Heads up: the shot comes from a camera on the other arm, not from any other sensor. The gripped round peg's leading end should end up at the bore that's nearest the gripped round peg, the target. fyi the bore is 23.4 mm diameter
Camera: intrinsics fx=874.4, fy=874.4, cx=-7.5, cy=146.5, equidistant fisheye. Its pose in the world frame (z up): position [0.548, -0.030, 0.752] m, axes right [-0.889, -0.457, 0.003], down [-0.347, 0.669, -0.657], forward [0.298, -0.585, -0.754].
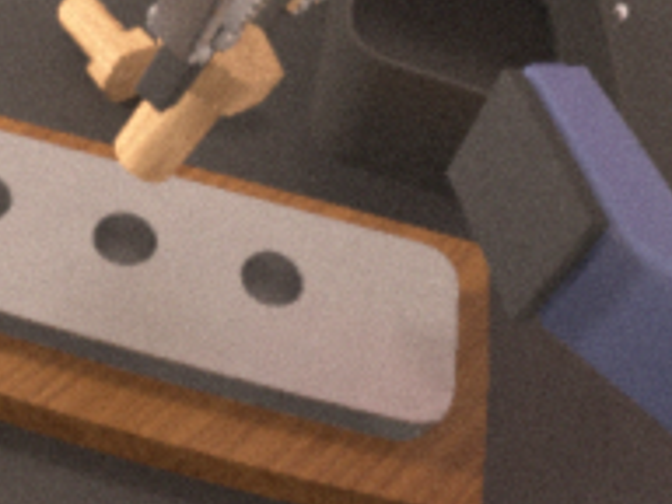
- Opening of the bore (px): (125, 238)
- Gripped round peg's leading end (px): (144, 157)
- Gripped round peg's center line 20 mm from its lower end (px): (176, 115)
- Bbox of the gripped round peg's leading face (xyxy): [115, 132, 172, 183]
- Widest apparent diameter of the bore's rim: 66 px
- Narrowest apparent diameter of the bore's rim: 54 px
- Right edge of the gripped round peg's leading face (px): (172, 171)
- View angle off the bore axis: 36.0 degrees
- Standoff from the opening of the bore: 44 mm
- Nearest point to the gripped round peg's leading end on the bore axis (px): (142, 156)
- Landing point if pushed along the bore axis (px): (126, 239)
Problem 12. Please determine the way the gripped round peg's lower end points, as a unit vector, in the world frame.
[0.31, 0.19, -0.93]
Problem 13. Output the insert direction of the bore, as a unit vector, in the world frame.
[0.00, 0.00, -1.00]
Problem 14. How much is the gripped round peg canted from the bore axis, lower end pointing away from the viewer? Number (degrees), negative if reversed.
-7.6
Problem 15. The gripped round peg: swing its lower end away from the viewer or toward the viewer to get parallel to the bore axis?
Away
